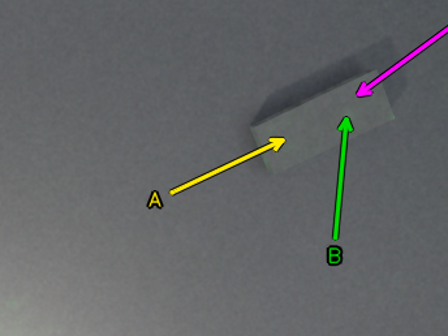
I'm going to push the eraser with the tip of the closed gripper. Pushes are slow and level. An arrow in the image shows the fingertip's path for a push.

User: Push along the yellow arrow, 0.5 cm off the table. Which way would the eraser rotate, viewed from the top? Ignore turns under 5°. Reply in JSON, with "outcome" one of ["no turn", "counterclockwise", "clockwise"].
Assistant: {"outcome": "no turn"}
